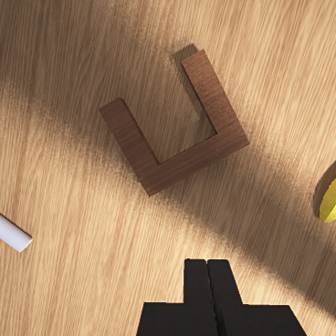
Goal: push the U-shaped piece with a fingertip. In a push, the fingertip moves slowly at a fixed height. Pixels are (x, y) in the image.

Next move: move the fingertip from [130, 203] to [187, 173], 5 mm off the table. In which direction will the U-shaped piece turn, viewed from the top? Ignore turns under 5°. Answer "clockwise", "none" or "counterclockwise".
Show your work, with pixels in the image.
In the image, it goes mostly right.
The center of mass is at [179, 135].
The push's line passes below the center of mass.
Pushing right, below the center of mass, turns it counterclockwise.
Answer: counterclockwise
